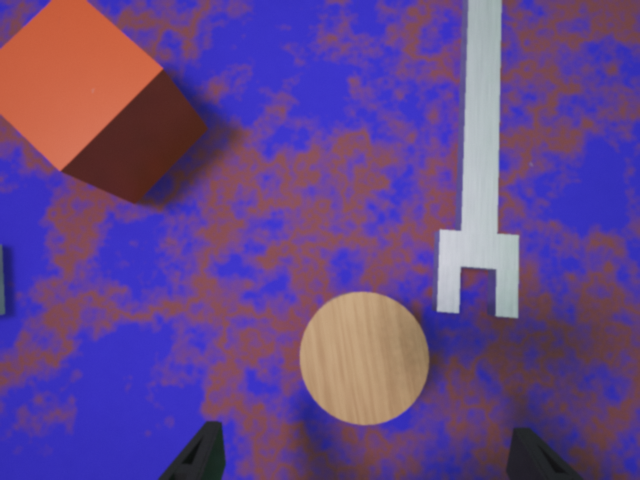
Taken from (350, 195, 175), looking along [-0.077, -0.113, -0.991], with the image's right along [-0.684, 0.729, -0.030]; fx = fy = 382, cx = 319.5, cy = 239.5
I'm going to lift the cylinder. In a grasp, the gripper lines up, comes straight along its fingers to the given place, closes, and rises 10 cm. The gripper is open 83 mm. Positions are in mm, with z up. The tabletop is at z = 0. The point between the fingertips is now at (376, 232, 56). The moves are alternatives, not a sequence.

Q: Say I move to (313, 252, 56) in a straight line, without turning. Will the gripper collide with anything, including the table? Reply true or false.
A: false

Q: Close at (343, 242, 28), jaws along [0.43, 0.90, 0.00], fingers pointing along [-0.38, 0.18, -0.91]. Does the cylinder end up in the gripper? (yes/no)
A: no

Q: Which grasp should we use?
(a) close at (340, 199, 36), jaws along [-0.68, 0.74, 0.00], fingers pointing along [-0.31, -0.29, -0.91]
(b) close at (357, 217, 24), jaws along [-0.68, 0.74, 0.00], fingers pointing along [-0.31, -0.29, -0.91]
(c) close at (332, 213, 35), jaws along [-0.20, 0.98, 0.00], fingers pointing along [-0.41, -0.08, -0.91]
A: (b)
